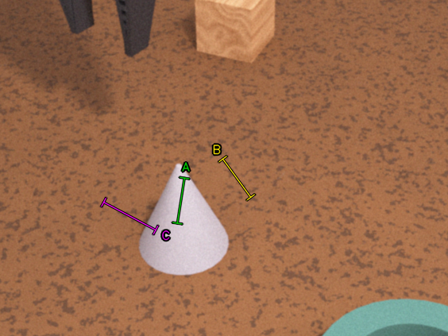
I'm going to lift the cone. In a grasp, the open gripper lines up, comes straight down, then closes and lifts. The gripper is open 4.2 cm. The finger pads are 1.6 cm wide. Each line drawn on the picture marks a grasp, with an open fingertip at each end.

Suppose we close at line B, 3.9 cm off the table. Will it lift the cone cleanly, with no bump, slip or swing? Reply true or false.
false
